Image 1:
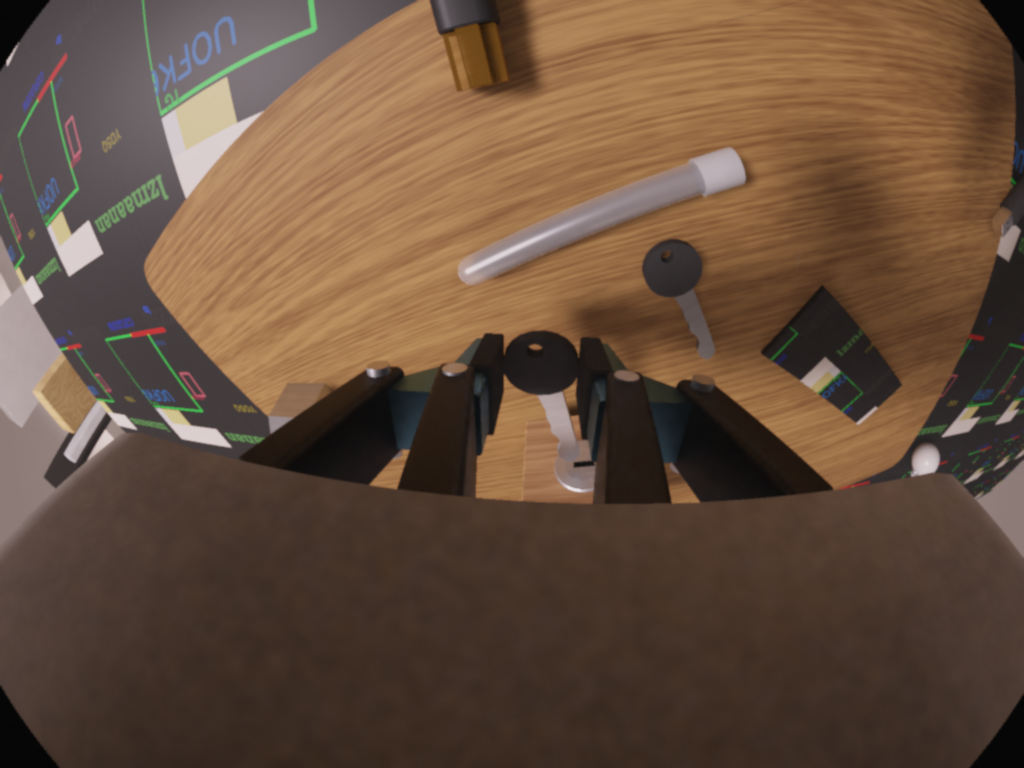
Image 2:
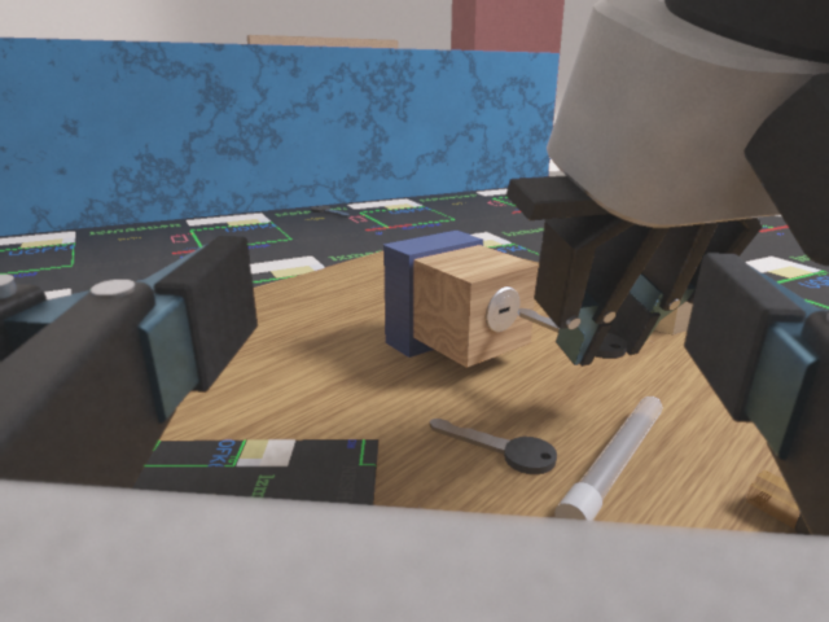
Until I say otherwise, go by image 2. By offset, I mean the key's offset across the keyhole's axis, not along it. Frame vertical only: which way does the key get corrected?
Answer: Toward the bottom

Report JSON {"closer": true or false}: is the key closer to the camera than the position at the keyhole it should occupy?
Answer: {"closer": false}

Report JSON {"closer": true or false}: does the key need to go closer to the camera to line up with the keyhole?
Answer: {"closer": true}

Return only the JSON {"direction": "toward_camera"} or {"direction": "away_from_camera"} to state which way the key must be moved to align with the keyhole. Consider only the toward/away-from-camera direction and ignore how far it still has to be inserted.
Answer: {"direction": "toward_camera"}

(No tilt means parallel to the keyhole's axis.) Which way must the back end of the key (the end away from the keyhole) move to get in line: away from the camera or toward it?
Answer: Toward it

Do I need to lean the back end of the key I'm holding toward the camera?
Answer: Yes.
